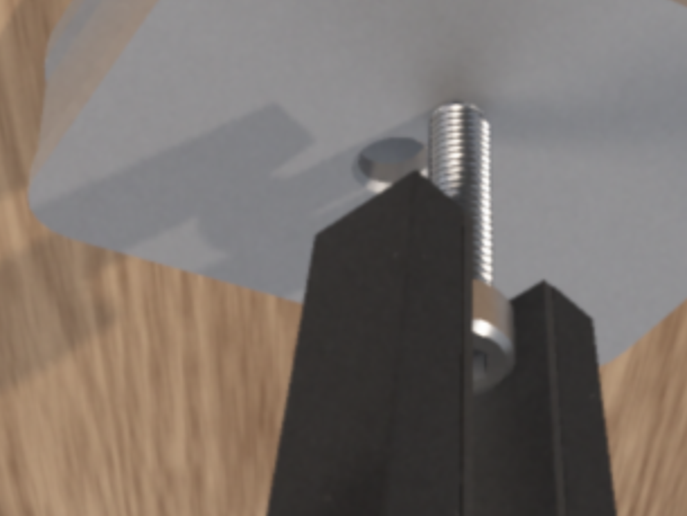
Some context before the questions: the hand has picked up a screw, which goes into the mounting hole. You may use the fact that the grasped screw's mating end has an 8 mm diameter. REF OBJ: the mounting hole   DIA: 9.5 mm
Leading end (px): [459, 124]
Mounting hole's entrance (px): [394, 165]
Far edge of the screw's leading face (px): [461, 146]
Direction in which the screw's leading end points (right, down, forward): [0.01, -0.55, 0.84]
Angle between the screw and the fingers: 0.0 deg
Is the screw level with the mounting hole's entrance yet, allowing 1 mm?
Yes
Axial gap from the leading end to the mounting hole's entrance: 0.8 mm
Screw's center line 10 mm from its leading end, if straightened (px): [469, 185]
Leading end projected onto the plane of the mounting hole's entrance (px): [458, 119]
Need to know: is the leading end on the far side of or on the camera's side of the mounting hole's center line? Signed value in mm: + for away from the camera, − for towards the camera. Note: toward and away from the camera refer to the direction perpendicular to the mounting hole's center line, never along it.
-7.3
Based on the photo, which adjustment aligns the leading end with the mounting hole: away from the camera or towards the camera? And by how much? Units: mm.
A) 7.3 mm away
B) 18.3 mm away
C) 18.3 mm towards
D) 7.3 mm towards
A
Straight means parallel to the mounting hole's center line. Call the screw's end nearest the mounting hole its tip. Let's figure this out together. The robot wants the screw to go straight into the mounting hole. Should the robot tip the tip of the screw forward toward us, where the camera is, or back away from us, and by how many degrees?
Forward toward us, 8.5 degrees.
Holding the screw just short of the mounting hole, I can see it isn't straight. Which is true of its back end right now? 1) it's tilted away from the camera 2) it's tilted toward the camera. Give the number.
2
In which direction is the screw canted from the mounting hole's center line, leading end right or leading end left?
Right
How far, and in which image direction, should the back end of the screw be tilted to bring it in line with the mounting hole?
6.7° to the right
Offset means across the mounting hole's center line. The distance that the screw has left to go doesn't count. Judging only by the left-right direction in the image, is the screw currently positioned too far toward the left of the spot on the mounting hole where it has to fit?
No
